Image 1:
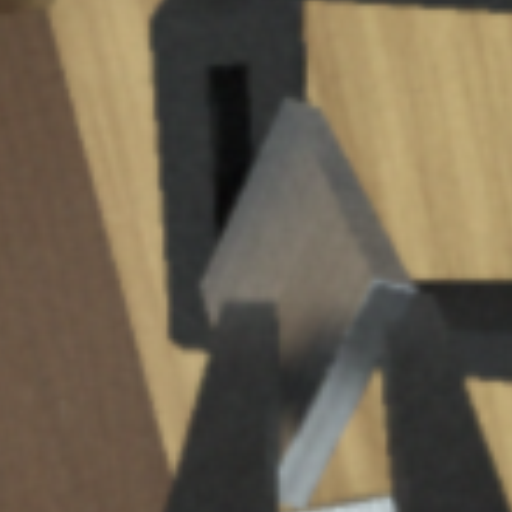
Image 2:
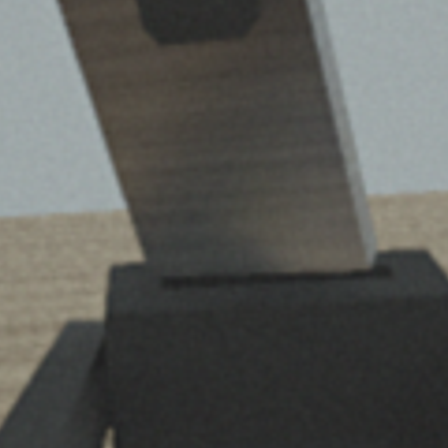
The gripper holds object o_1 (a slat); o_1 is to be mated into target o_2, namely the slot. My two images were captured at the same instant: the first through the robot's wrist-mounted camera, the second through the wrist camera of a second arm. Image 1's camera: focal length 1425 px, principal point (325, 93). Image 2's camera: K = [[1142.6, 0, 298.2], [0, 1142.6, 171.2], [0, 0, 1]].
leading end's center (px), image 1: (258, 197)
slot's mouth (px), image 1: (233, 174)
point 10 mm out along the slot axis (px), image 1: (228, 200)
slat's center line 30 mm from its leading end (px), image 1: (320, 352)
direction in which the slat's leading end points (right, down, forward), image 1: [-0.24, -0.44, 0.87]
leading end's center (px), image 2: (261, 263)
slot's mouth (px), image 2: (278, 276)
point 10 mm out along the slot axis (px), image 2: (277, 191)
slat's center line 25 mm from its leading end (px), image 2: (203, 57)
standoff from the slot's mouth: 2.6 mm
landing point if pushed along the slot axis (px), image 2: (262, 285)
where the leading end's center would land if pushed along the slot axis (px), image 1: (259, 191)

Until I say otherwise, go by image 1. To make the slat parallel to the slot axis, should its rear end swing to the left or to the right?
left

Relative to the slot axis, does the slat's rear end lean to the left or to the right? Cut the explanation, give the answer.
right

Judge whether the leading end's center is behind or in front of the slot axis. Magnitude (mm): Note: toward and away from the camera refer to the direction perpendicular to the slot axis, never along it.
behind, 1.6 mm

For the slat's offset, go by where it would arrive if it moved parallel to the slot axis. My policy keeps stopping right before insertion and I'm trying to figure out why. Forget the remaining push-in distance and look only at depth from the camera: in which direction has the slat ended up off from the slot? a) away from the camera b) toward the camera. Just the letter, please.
a

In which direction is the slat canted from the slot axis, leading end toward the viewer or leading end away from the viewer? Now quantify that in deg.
toward, 12°

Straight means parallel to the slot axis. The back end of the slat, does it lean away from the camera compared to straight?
Yes

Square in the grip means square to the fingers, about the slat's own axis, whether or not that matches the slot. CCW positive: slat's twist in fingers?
-26°

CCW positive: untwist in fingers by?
+26°

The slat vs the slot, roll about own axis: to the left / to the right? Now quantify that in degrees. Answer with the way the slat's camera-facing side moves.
right, 24°

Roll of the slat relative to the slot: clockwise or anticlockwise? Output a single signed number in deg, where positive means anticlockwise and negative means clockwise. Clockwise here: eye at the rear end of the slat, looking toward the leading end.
-24

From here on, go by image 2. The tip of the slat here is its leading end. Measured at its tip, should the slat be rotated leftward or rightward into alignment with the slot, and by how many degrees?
Leftward, 12°

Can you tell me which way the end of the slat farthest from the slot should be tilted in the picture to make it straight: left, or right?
Right
